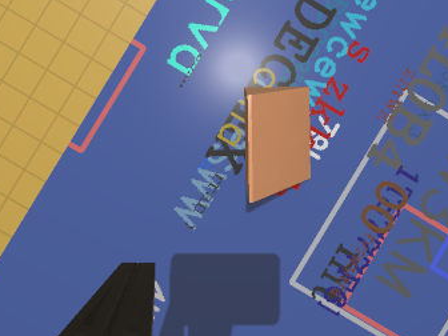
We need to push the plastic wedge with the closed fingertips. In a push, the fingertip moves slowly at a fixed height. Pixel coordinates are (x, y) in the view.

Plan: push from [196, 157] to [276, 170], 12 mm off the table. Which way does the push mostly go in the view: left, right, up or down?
right

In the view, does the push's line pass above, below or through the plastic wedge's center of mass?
Below it

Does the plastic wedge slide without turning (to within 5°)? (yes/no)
no
